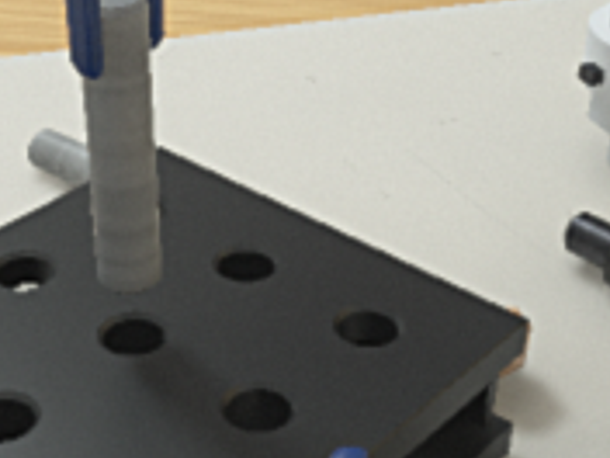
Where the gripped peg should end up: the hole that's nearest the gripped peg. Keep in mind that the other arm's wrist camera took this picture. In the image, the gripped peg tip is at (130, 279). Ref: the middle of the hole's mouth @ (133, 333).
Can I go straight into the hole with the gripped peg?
Yes. It's lined up and straight, so slide it straight in.
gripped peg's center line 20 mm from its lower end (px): (123, 174)
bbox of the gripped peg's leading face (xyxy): [105, 265, 155, 294]
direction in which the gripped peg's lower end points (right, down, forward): [-0.03, 0.82, 0.57]
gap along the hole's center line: 11.2 mm
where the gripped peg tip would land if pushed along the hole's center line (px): (133, 333)
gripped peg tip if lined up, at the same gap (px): (130, 279)
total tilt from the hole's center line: 0°
